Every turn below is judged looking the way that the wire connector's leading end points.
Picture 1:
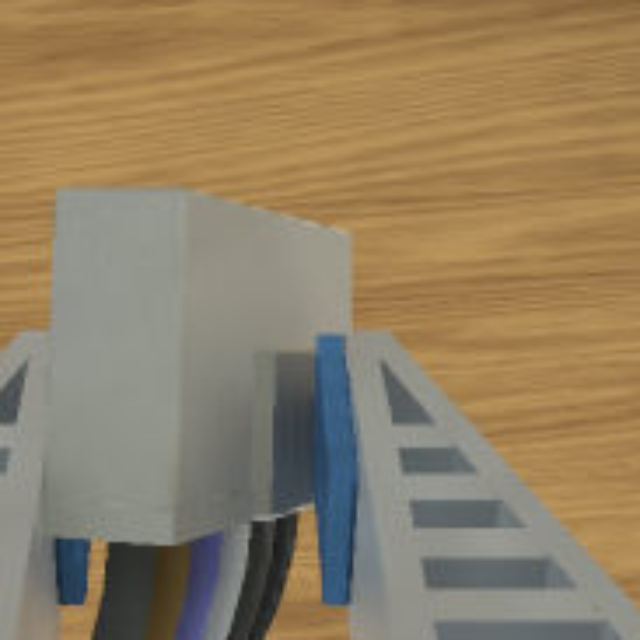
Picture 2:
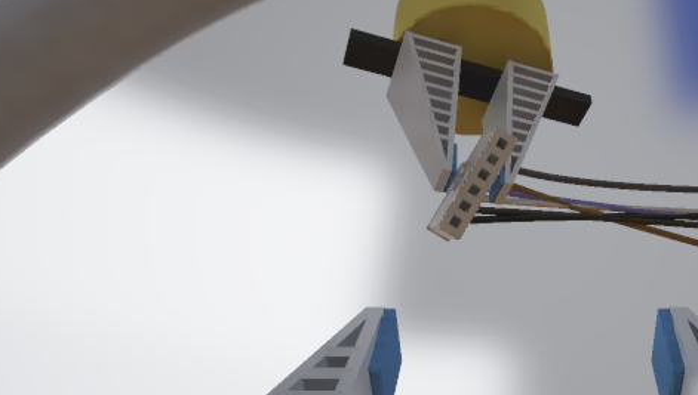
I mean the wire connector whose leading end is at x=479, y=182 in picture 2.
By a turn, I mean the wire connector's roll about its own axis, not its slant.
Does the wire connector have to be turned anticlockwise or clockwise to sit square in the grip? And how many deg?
Clockwise, 20°
